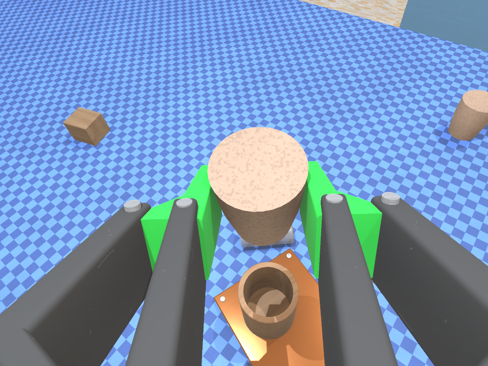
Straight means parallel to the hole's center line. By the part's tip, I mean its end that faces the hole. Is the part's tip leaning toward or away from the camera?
It's leaning away from the camera.
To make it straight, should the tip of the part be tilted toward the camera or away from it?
The tip should be tilted 6° toward the camera.
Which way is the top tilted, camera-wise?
Toward the camera.
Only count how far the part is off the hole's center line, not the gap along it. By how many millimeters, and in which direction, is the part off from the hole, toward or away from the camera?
4.9 mm away from the camera
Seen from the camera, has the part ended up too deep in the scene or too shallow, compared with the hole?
Too deep
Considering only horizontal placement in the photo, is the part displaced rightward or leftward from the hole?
It's displaced leftward.
